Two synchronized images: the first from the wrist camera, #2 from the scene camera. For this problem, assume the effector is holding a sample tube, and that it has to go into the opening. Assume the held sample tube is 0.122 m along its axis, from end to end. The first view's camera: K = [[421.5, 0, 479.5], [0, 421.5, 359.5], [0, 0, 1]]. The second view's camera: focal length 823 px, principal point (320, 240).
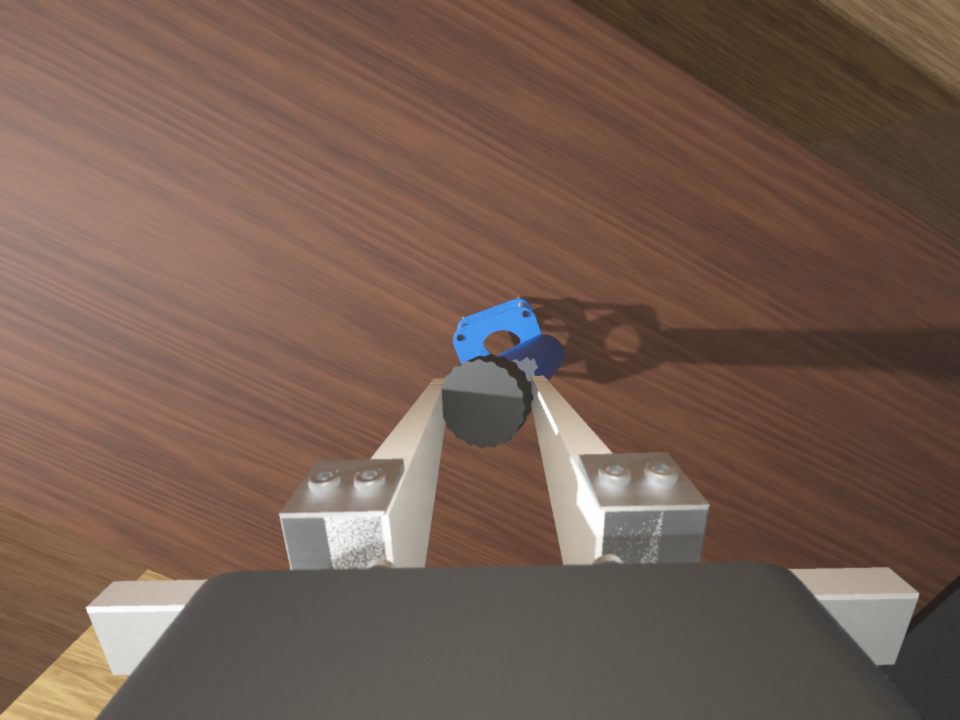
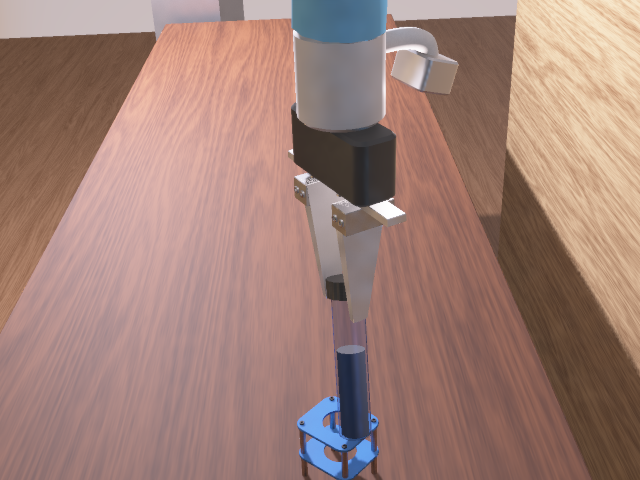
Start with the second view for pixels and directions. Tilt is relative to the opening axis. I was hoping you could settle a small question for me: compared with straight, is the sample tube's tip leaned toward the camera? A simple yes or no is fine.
Yes

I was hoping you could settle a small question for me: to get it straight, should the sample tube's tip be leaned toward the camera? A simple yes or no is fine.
No

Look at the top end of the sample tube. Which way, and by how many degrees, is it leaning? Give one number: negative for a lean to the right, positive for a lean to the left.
+2°

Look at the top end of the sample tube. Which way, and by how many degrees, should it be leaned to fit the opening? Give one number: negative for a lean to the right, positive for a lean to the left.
-2°

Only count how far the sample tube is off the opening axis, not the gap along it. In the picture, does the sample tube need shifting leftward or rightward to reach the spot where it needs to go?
It needs shifting leftward.

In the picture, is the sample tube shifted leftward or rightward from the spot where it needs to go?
It's shifted rightward.

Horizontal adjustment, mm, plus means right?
-12.3 mm

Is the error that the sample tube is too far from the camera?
No
